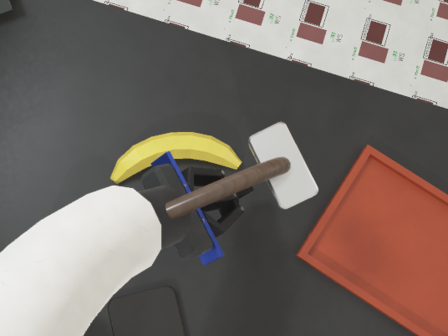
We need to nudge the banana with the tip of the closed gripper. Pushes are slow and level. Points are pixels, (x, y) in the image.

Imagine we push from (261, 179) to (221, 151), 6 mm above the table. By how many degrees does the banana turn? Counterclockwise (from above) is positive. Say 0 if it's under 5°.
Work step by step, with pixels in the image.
In the image, it goes mostly left.
The center of mass is at (173, 151).
The push's line passes above the center of mass.
Pushing left, above the center of mass, turns it counterclockwise.
Answer: 15
